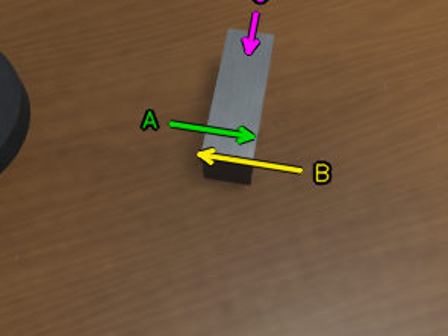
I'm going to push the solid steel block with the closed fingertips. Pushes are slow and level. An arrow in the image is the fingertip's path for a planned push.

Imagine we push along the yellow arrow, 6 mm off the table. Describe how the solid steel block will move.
It slides, and turns clockwise by about 40° (seen from above).
